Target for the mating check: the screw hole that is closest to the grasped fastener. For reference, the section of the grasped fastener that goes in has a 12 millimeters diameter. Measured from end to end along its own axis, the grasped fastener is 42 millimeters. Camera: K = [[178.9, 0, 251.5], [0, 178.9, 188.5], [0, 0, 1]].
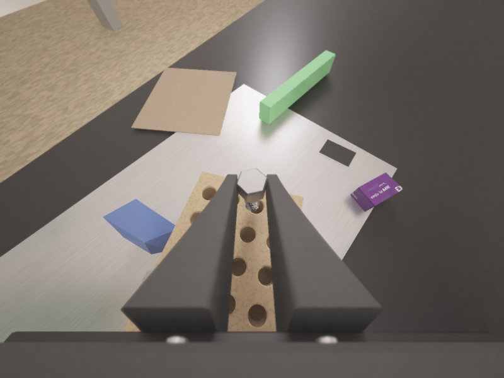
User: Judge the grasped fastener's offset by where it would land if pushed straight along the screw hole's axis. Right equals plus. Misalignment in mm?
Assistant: -3.7 mm
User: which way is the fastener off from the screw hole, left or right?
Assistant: left
